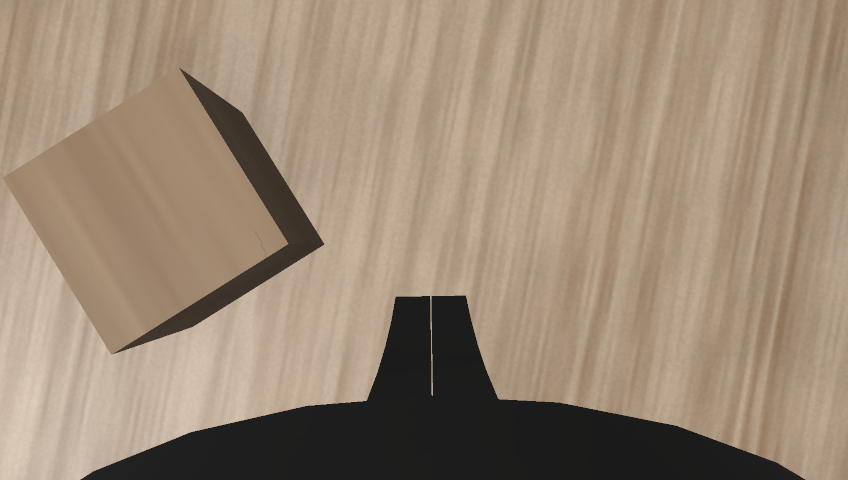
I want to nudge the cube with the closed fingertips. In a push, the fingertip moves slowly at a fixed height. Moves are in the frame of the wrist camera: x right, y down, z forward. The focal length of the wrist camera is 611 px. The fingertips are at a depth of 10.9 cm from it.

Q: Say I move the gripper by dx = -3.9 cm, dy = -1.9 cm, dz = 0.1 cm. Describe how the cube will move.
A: It slides, and turns counterclockwise by about 20° (seen from above).

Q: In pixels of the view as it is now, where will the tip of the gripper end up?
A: (211, 214)

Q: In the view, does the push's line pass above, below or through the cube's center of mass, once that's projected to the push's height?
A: Above it
